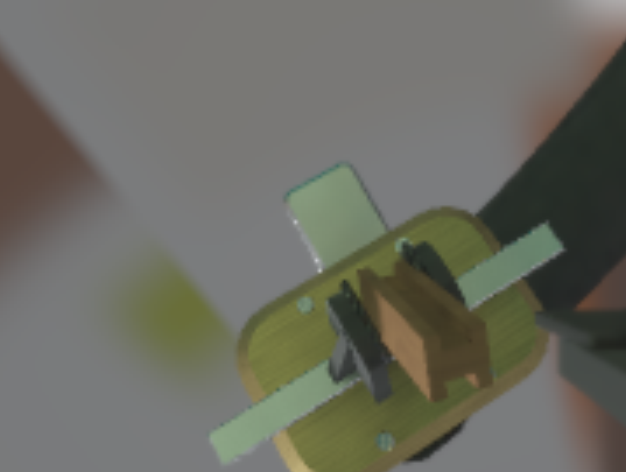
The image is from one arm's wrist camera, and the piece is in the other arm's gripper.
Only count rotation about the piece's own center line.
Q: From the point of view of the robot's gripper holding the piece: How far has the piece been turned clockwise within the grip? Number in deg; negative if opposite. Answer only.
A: -19
